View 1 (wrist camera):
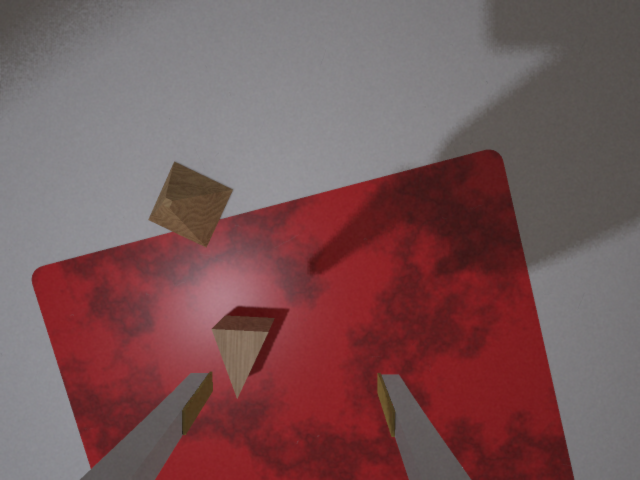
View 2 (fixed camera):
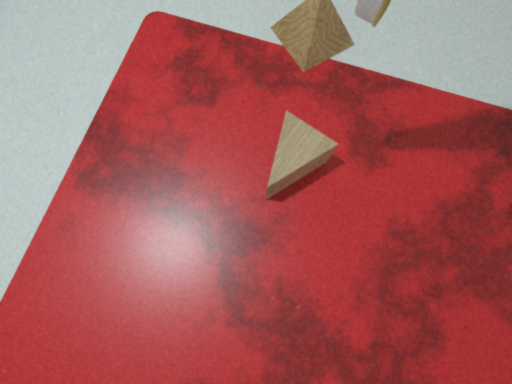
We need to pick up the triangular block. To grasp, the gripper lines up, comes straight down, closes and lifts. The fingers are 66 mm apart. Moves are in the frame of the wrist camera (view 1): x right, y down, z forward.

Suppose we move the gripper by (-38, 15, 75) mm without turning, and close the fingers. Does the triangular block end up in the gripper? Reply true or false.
false

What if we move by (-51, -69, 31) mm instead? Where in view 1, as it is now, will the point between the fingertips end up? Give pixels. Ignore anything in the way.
(195, 215)

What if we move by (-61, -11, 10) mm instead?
(154, 346)
